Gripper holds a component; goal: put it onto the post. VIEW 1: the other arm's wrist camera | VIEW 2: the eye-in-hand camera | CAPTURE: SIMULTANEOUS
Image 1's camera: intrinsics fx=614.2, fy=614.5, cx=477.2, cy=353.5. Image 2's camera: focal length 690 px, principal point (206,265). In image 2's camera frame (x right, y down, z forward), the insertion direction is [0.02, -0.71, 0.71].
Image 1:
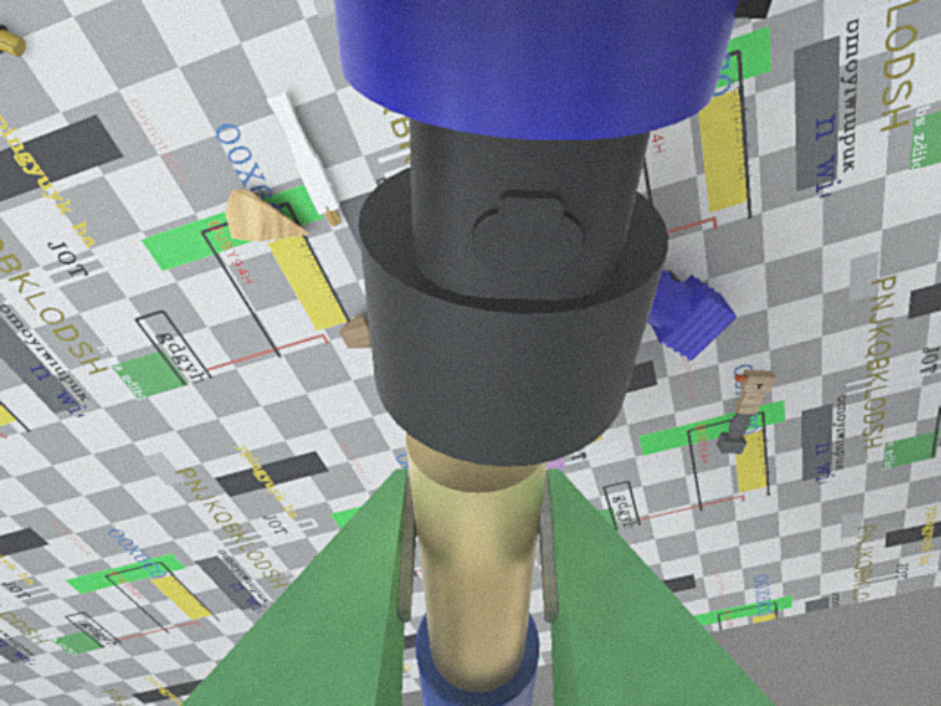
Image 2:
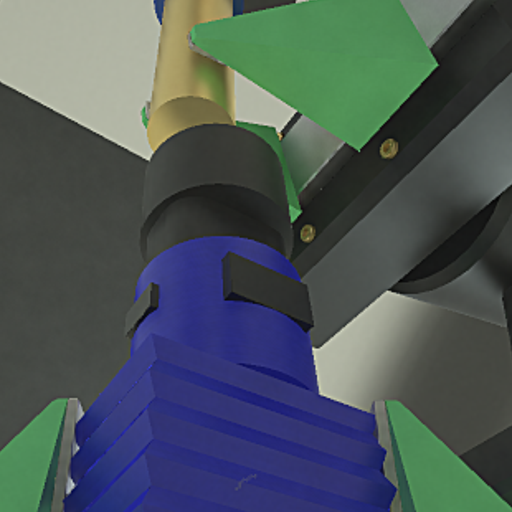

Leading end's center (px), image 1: (500,367)
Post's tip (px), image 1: (477,433)
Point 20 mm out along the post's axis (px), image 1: (477,326)
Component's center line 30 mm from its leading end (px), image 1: (521,119)
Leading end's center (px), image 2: (214,182)
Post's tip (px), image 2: (191,135)
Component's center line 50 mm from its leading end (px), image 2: (221,366)
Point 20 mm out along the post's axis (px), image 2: (188,188)
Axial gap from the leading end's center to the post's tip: 17.5 mm
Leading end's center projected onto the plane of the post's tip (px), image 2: (214,135)
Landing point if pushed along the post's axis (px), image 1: (497,459)
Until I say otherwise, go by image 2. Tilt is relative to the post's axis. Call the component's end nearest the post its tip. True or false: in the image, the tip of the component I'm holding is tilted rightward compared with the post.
False
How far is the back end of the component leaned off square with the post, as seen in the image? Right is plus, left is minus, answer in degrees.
2°
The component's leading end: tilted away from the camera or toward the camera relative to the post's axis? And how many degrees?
Away, 1°
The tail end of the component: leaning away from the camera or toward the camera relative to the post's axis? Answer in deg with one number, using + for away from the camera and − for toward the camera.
-1
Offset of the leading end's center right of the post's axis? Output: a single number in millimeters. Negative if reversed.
5.5
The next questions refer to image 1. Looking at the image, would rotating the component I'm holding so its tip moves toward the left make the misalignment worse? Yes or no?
Yes
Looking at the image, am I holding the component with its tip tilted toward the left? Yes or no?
Yes
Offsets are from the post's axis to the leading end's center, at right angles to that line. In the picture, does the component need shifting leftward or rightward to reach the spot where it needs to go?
It needs shifting leftward.
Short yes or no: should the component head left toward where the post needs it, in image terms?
Yes
